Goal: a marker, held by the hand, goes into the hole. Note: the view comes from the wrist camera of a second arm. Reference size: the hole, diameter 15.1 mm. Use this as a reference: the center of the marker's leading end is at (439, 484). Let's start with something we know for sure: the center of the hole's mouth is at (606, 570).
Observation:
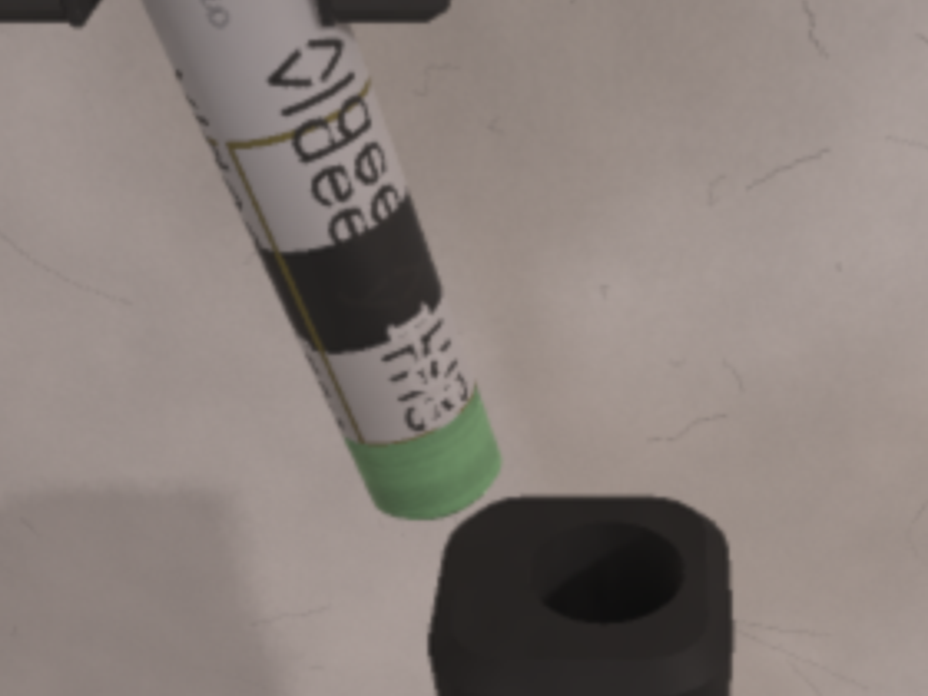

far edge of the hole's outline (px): (598, 522)
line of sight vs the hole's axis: 50°
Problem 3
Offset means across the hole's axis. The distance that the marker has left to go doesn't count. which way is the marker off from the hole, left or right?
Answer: left
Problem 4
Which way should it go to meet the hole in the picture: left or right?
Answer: Right
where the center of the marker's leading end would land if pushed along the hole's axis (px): (455, 581)
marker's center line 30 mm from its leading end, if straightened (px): (379, 125)
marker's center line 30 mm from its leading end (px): (298, 136)
